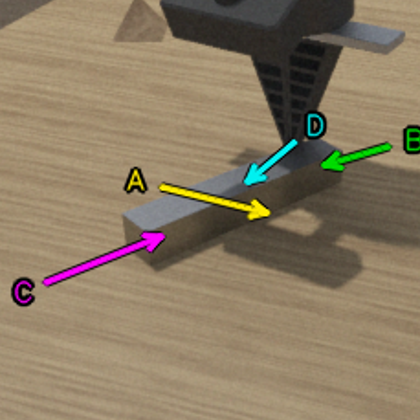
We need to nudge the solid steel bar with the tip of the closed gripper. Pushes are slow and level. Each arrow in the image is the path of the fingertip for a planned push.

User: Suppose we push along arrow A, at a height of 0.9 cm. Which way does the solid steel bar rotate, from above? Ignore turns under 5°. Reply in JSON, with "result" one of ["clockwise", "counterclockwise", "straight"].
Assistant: {"result": "counterclockwise"}
